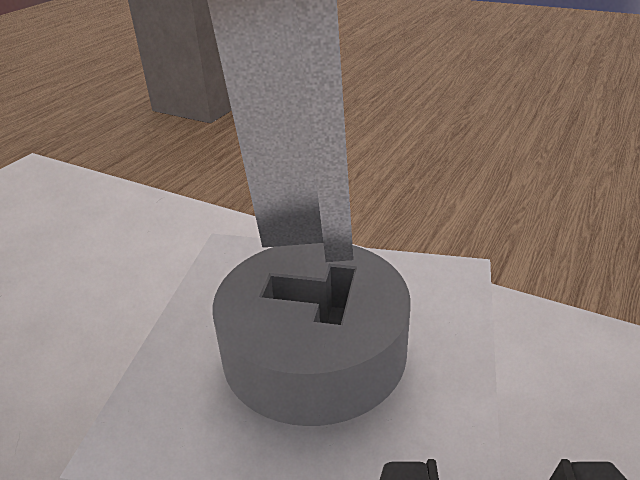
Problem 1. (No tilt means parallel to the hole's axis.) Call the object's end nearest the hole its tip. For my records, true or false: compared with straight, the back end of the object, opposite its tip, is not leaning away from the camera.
True
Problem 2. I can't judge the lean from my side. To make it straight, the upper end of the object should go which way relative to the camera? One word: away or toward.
away
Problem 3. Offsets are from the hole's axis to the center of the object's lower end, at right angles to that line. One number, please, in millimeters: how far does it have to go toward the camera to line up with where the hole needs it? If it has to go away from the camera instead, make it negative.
+4.7 mm
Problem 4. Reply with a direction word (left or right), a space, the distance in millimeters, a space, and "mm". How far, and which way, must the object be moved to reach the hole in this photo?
left 1.7 mm
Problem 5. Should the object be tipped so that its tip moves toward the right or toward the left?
Its tip should move toward the left.
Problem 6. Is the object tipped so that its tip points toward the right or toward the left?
Its tip points toward the right.
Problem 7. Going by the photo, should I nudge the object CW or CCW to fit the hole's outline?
Nudge it 13° CW.
